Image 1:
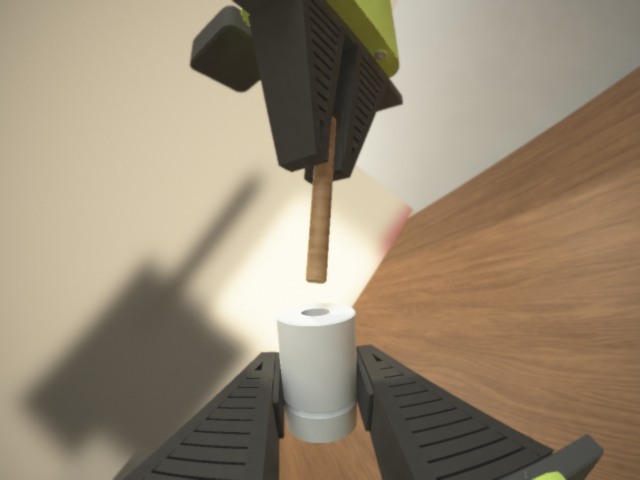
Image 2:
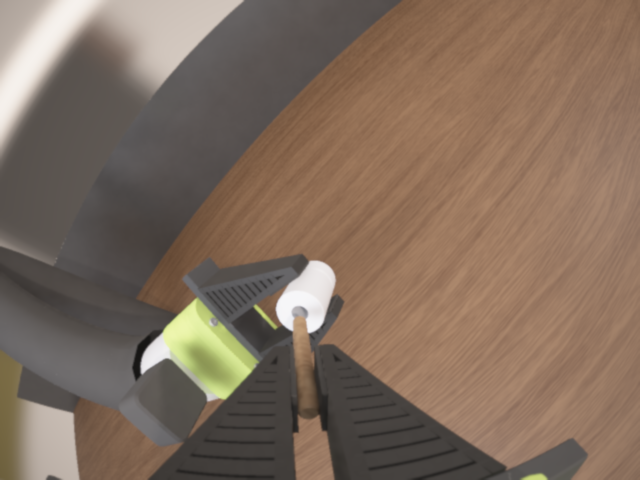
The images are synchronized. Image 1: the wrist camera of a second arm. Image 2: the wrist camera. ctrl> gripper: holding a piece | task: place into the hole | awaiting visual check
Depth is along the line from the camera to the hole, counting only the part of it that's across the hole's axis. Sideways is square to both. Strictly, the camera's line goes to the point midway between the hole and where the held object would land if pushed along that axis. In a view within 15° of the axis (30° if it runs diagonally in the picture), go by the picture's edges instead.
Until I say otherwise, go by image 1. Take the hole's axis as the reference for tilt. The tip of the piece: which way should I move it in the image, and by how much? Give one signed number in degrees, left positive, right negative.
-7°

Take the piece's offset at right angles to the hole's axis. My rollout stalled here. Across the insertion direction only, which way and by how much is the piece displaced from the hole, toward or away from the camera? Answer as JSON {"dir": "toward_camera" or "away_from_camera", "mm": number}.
{"dir": "away_from_camera", "mm": 1.7}

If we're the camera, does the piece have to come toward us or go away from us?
toward us

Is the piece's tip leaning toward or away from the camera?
It's leaning toward the camera.

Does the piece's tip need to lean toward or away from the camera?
It needs to lean away from the camera.

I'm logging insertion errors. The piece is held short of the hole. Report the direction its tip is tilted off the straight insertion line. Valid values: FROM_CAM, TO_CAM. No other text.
TO_CAM
